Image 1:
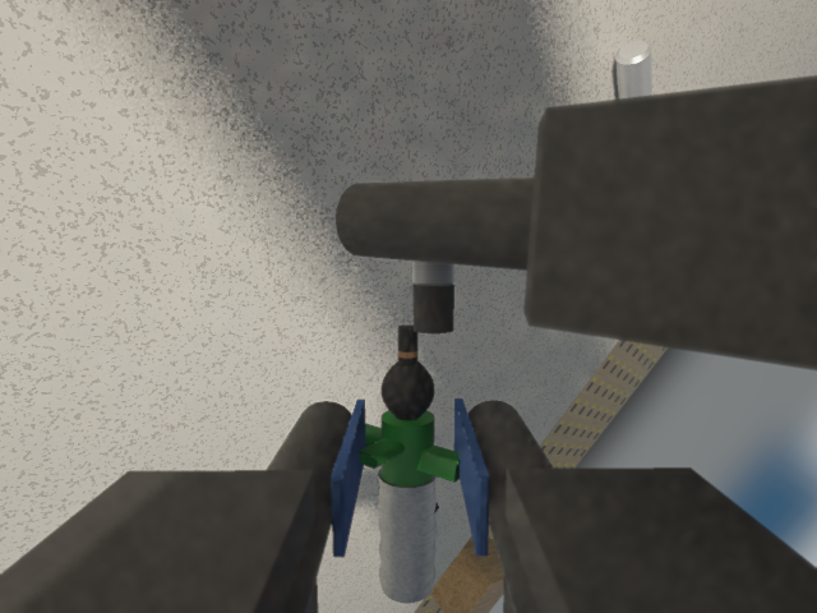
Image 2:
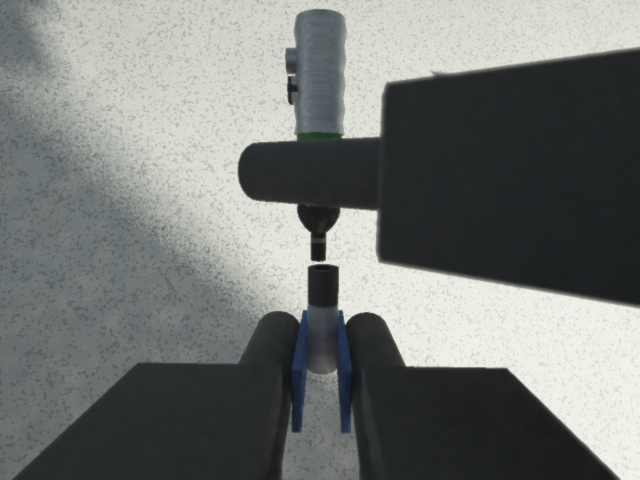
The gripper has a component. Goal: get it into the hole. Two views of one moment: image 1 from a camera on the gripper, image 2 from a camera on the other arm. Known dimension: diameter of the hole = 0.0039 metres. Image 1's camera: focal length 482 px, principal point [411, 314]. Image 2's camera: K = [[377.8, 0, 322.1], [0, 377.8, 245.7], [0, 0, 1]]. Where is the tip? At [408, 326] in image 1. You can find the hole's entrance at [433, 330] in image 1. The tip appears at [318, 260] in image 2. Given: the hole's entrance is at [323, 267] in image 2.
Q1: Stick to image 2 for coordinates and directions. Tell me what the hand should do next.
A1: Shift the component 1.2 mm to the right and 6.4 mm nearer to the camera. Then slide it straight in.
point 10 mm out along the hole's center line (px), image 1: [433, 386]
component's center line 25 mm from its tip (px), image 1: [407, 456]
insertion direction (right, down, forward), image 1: [0.00, -0.99, -0.14]
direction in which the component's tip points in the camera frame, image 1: [0.00, -0.99, -0.15]
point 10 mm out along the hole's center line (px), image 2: [323, 222]
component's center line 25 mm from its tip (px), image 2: [319, 150]
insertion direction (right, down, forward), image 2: [-0.01, 0.98, 0.20]
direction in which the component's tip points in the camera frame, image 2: [-0.01, 0.98, 0.19]
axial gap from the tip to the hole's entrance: 0.2 mm
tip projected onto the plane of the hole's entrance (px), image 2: [318, 260]
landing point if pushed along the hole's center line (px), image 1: [408, 325]
